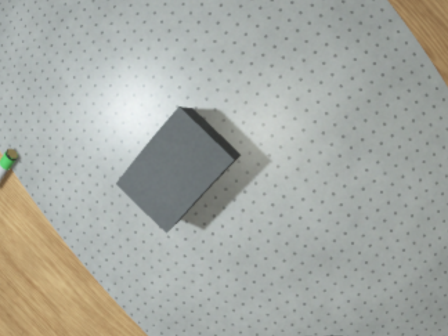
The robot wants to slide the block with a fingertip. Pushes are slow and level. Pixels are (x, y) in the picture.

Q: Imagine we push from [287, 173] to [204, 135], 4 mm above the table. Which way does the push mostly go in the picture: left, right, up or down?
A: left

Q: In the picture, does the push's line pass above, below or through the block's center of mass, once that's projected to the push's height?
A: Above it

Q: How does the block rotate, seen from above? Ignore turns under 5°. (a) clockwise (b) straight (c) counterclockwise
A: c
